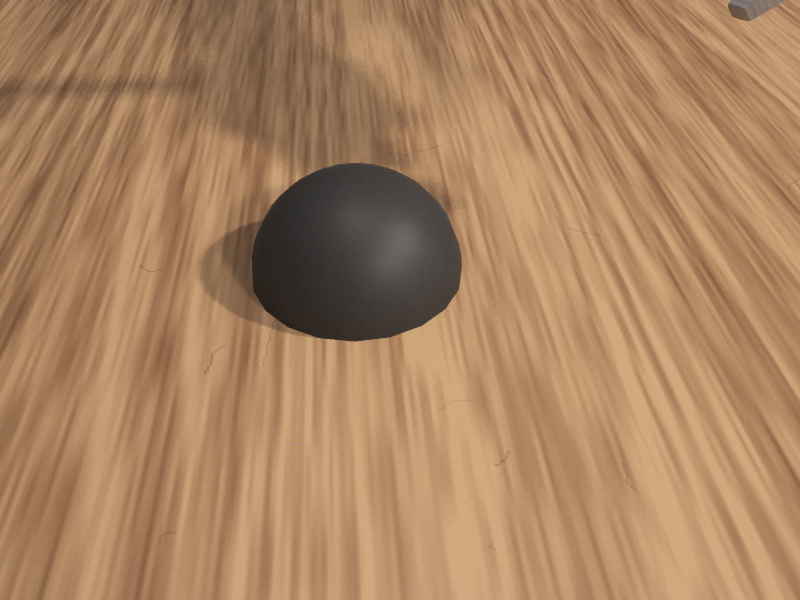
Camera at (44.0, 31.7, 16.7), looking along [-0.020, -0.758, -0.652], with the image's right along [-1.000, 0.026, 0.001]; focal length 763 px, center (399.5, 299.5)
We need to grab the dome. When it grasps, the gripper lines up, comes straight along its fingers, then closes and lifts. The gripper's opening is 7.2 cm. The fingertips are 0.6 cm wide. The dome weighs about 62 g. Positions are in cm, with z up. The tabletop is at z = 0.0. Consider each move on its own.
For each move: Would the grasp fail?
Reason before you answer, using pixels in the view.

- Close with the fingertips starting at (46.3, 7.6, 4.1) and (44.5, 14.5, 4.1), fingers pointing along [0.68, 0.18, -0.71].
Open fingertips: (315, 121) and (365, 239)
Their height above the table: 4.1 cm
Way in: clear.
Between the pads: nothing. They close 0.4 cm to the side of it.
Answer: Yes

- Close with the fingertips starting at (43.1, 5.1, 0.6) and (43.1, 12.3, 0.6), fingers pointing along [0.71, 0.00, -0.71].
Open fingertips: (403, 171) and (409, 285)
Their height above the table: 0.6 cm
Way in: a finger hits the dome at (437, 255).
Answer: Yes
